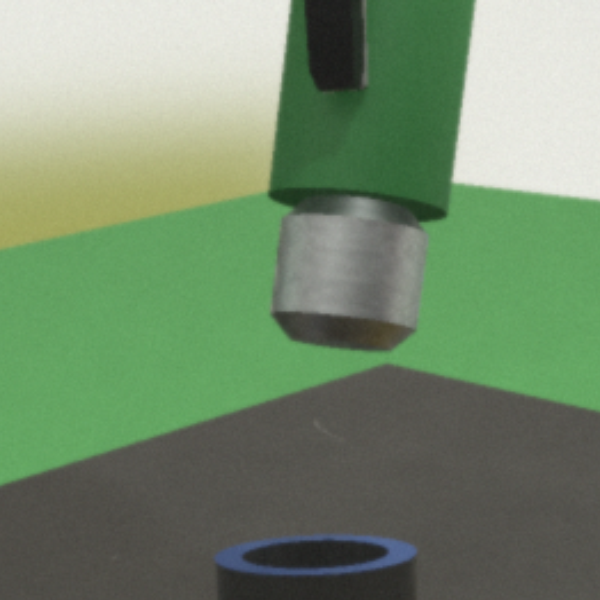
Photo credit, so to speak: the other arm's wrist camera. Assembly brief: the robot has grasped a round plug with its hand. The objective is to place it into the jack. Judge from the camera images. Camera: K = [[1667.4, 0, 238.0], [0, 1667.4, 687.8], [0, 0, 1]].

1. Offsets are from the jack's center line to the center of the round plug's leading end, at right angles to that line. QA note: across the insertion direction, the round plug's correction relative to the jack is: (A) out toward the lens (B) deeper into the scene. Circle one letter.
A
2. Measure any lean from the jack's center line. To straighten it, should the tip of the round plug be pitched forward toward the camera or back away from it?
The tip should be pitched back away from the camera.
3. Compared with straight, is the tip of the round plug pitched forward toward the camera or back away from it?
The tip is pitched forward toward the camera.
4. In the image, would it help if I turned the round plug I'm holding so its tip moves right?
Yes
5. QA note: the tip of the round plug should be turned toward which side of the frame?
Right
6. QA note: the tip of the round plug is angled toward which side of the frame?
Left
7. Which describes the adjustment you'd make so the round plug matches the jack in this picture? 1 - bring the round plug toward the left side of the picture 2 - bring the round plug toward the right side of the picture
1
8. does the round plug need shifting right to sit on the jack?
no
